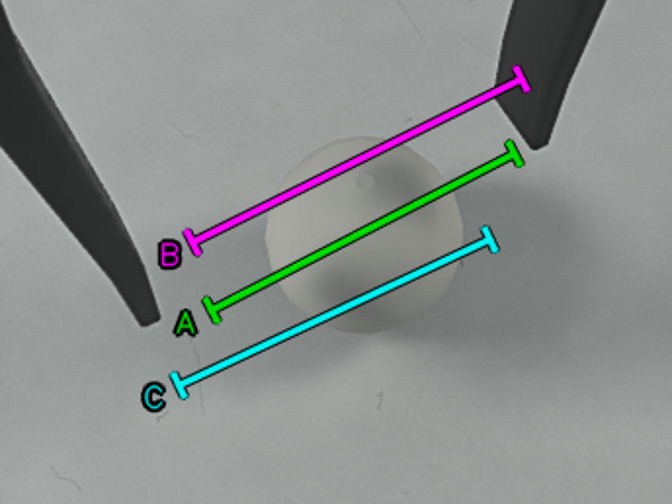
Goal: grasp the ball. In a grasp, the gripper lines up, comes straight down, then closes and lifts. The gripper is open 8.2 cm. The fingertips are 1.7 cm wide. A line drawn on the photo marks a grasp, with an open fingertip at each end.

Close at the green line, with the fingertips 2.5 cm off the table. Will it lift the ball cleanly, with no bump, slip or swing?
Yes
